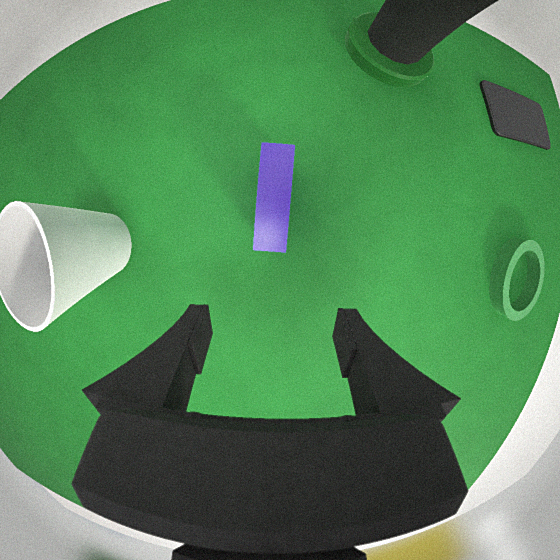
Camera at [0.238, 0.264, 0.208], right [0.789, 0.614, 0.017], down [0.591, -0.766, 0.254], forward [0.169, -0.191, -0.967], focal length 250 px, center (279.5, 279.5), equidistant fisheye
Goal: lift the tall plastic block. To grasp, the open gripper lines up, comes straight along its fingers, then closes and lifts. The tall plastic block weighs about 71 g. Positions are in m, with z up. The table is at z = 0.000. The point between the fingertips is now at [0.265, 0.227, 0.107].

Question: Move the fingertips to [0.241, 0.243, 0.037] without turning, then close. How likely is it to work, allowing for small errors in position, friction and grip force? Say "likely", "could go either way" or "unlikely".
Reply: likely
